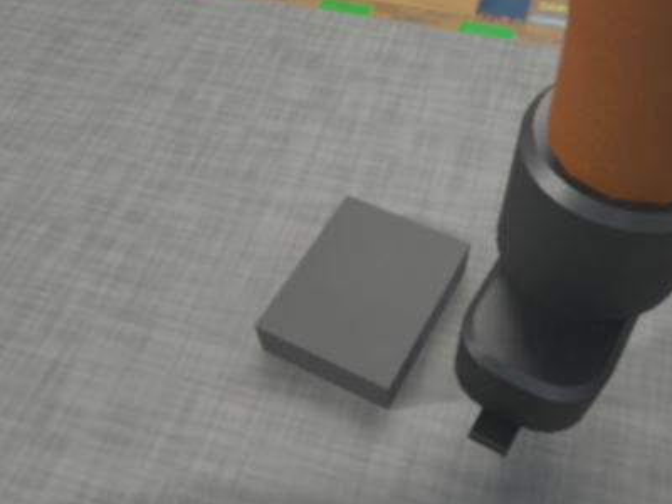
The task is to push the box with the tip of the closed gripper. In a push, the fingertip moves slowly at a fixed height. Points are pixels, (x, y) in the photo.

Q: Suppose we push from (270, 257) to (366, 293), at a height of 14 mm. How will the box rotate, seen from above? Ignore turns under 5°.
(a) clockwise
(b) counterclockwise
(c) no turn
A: c
